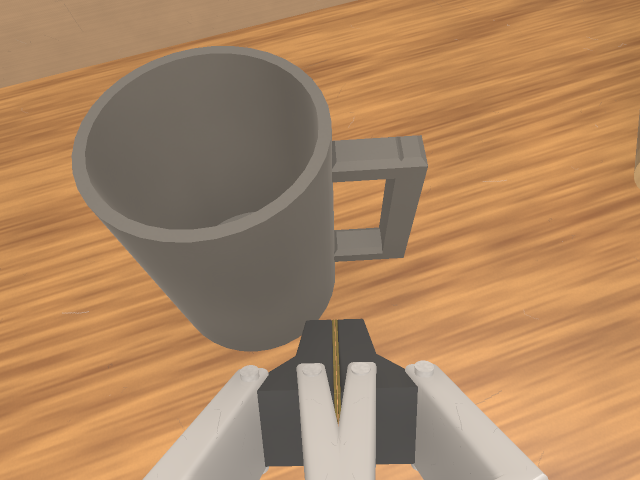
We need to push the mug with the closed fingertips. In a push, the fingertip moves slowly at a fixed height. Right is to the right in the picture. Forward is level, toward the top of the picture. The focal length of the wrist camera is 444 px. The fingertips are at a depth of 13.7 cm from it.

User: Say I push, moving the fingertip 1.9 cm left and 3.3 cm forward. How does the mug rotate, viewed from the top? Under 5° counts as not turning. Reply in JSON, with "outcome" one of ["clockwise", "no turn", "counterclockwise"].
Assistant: {"outcome": "no turn"}
